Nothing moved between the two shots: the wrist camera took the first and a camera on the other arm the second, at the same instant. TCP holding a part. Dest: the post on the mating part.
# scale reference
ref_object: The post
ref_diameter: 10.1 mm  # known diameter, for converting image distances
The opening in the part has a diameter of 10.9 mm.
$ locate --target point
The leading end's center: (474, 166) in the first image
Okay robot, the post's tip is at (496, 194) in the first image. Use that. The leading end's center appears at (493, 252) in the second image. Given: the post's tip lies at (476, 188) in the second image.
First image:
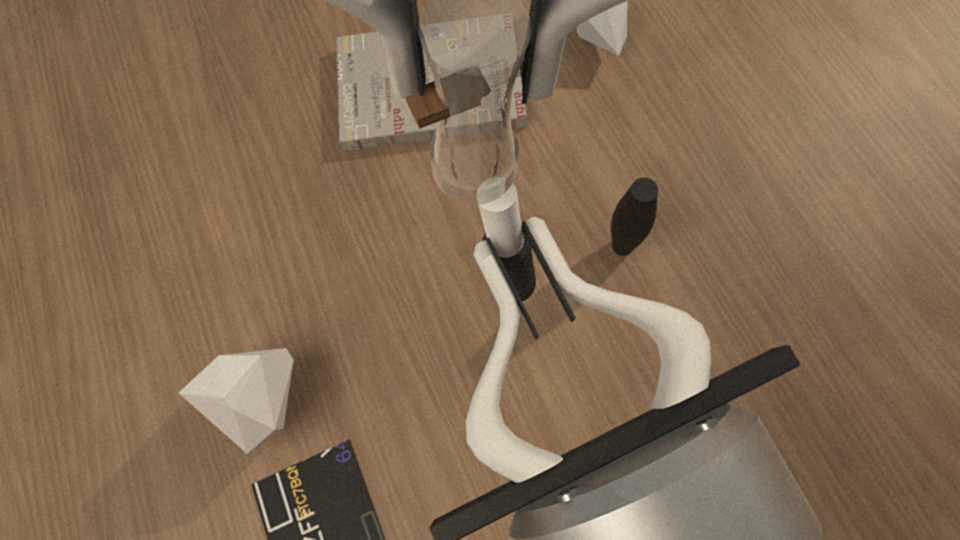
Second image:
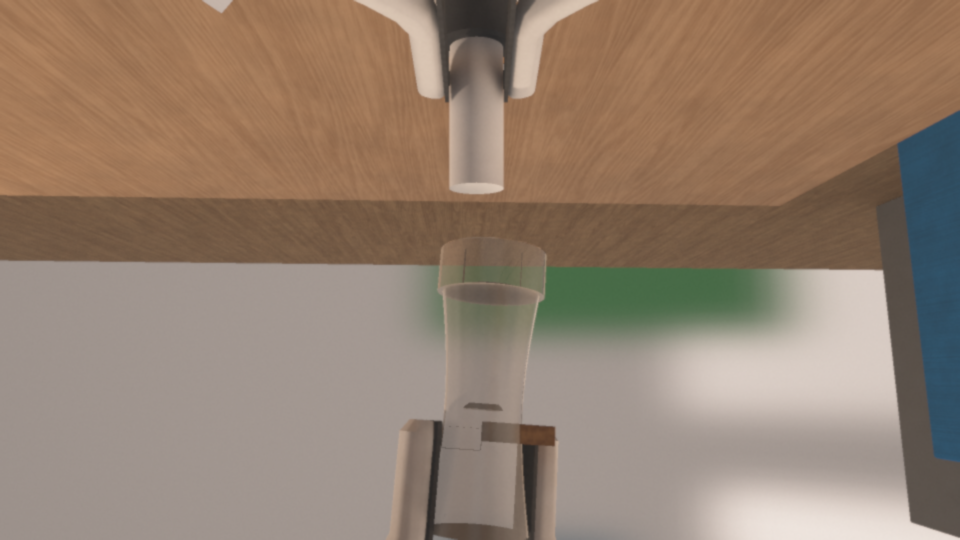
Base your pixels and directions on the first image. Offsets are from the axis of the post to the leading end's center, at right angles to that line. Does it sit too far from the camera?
Yes.
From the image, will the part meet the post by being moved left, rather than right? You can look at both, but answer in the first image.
No
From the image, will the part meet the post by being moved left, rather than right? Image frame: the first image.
No
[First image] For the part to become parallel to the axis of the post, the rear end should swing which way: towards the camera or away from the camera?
Away
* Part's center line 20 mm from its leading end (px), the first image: (474, 122)
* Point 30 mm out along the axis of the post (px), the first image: (481, 119)
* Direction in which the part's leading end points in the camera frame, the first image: [0.00, 0.29, 0.96]
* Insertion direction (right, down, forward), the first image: [0.13, 0.40, 0.91]
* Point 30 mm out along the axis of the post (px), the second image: (476, 351)
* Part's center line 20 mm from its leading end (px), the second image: (486, 359)
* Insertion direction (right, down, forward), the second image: [0.00, -1.00, 0.07]
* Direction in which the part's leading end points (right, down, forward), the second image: [0.07, -0.97, 0.24]
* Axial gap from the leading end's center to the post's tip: 12 mm
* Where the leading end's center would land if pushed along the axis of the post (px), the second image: (493, 191)
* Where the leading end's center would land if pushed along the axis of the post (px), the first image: (480, 192)
